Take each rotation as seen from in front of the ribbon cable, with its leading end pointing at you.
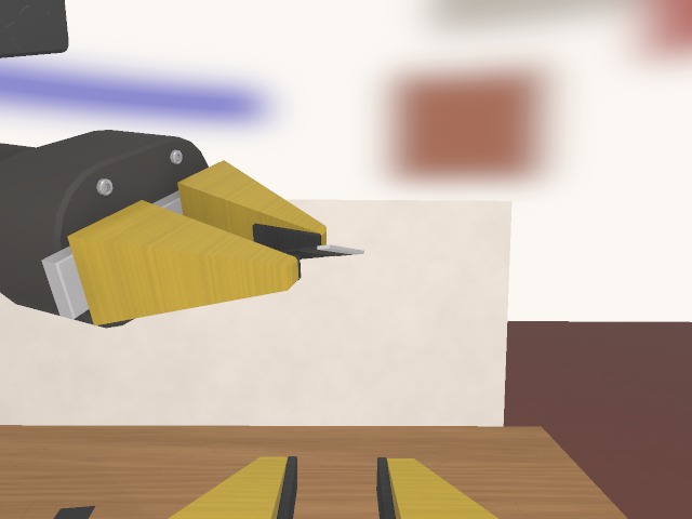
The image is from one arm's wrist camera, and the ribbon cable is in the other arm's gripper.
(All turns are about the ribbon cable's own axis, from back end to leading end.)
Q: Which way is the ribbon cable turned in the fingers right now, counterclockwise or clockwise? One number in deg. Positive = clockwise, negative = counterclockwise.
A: 29
